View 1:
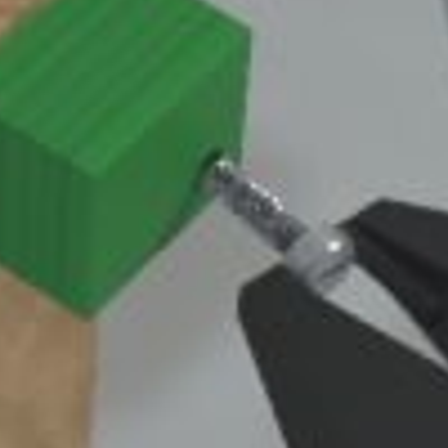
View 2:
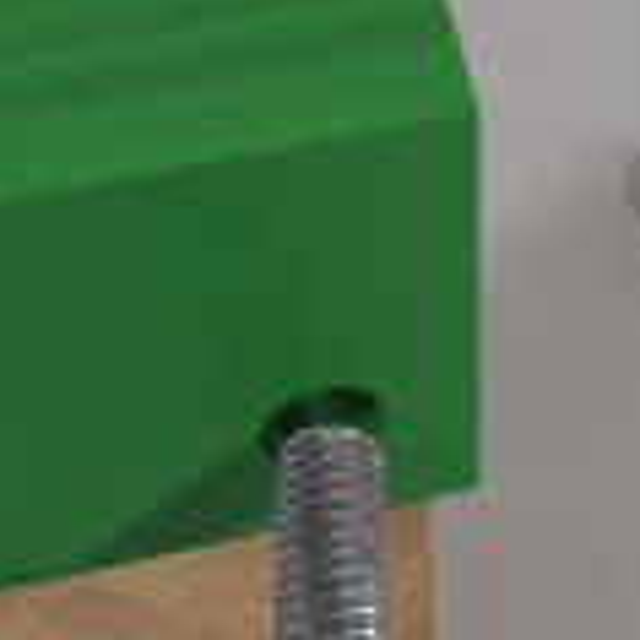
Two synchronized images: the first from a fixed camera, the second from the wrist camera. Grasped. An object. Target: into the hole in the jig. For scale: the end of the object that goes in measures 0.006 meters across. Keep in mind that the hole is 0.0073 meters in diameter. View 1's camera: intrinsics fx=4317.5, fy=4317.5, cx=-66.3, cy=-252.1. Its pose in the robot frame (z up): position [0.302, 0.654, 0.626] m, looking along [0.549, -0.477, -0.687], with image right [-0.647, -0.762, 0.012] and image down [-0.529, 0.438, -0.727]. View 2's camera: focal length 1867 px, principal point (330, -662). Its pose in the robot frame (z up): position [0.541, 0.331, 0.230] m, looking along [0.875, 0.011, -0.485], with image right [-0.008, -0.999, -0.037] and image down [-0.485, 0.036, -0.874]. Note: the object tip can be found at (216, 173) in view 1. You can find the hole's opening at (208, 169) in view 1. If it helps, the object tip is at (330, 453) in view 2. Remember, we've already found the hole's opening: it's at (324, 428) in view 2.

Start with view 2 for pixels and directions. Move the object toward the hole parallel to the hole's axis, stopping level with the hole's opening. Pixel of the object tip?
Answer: (325, 426)

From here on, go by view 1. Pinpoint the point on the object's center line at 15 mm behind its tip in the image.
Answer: (283, 231)

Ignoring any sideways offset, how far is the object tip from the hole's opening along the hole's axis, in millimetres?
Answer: 1.6 mm

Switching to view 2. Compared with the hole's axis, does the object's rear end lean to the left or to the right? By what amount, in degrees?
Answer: 10.6° left

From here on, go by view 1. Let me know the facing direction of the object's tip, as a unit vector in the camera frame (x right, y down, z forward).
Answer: [-0.64, -0.53, 0.55]

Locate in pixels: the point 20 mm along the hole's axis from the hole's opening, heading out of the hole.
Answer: (314, 234)

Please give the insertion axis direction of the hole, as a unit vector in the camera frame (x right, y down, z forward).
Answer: [-0.77, -0.44, 0.46]

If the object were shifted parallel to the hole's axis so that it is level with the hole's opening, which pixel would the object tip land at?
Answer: (208, 168)

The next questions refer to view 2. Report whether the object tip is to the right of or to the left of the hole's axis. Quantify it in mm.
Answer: 0.1 mm right

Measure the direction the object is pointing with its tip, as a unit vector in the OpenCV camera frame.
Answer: [0.00, -0.48, 0.88]

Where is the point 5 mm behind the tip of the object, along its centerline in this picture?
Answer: (330, 548)

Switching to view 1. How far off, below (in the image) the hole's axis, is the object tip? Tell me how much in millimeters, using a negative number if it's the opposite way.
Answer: -0.2
